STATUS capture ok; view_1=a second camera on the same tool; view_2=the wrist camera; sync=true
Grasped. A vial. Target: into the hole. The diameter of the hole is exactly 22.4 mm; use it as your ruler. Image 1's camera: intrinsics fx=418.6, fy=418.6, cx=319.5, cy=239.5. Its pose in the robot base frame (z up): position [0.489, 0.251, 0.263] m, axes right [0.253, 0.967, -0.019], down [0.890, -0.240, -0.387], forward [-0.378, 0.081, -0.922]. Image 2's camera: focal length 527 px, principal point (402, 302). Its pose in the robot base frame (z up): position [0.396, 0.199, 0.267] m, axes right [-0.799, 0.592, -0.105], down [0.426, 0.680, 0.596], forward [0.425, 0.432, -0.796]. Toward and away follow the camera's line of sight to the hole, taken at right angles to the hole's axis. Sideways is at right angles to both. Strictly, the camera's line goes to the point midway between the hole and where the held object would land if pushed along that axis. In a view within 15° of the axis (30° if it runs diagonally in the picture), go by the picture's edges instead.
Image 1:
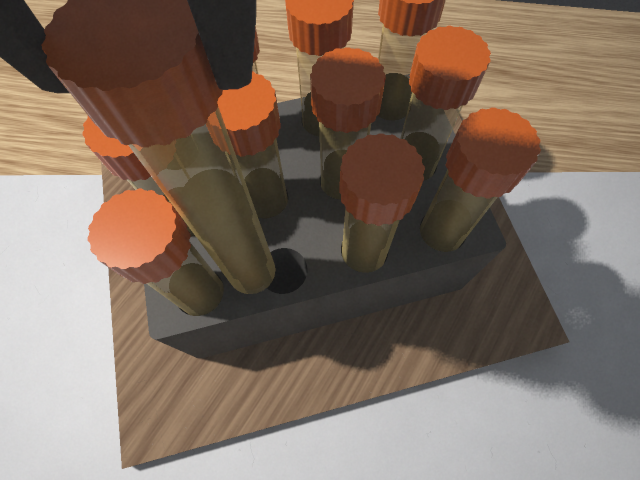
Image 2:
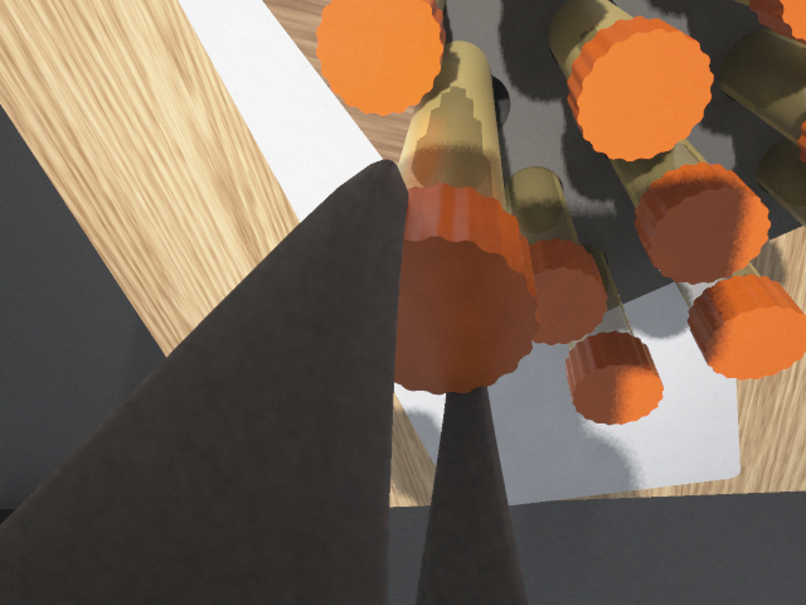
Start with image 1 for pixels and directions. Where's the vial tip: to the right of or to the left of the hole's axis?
Left
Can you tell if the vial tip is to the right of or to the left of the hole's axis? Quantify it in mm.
Left, 13.2 mm
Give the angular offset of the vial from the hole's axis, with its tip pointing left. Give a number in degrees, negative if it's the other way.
0
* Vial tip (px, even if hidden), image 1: (252, 271)
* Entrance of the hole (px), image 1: (283, 270)
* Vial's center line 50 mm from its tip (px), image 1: (227, 224)
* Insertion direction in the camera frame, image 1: [0.02, 0.39, 0.92]
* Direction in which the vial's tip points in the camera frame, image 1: [0.02, 0.39, 0.92]
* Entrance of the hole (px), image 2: (477, 107)
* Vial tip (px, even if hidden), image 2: (457, 76)
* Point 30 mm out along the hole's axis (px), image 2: (478, 137)
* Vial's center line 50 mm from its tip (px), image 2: (453, 127)
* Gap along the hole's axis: 6.1 mm
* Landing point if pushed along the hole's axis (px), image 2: (458, 71)
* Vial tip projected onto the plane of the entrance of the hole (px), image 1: (254, 275)
